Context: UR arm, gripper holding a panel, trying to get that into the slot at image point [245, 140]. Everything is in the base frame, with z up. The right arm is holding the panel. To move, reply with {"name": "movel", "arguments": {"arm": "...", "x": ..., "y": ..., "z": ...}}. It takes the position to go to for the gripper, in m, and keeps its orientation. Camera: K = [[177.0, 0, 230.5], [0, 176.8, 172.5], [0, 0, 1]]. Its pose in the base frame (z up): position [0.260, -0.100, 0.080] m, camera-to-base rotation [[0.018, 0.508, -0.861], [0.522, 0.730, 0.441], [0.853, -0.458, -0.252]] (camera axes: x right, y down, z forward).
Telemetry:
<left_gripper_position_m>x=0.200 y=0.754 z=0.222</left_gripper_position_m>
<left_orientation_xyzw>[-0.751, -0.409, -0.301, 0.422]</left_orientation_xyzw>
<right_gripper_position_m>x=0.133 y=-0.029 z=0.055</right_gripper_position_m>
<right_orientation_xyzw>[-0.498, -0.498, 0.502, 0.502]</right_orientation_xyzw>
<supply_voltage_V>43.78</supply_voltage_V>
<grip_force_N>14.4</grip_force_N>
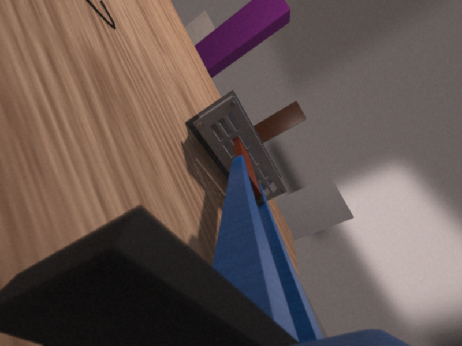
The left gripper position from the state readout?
x=0.200 y=0.754 z=0.222

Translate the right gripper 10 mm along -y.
{"name": "movel", "arguments": {"arm": "right", "x": 0.133, "y": -0.039, "z": 0.055}}
